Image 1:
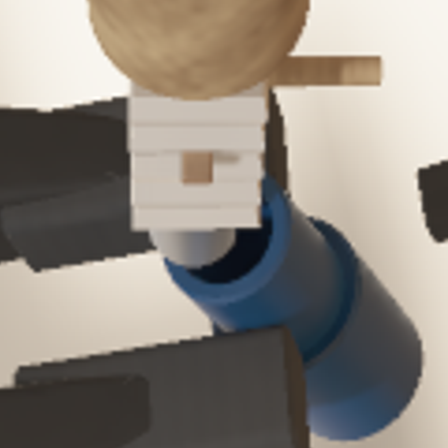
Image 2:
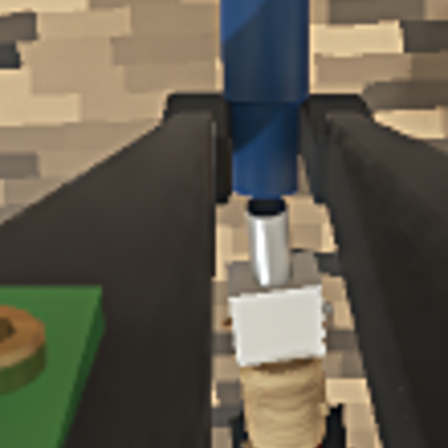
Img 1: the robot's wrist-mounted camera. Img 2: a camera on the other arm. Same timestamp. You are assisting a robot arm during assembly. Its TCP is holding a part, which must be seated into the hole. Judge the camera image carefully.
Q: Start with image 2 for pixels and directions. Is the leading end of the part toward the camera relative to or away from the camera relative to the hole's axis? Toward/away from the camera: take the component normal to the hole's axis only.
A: toward
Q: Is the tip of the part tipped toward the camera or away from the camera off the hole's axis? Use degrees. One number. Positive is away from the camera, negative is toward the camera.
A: -22
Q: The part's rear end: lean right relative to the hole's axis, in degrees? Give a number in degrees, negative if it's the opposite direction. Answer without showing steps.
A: +4
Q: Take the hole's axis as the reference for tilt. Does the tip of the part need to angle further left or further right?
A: Further right
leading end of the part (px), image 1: (193, 227)
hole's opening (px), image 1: (224, 232)
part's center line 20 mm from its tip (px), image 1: (196, 89)
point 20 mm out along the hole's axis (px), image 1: (134, 137)
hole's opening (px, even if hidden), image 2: (264, 191)
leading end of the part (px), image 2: (266, 206)
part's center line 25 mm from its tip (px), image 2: (276, 318)
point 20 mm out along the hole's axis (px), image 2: (264, 303)
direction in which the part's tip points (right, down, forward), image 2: [-0.10, -0.87, -0.48]
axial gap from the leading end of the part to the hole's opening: 0.22 cm
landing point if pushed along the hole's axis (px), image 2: (266, 193)
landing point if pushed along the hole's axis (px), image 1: (202, 236)
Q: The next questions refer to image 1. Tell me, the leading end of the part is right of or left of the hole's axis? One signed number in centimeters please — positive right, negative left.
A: -0.20
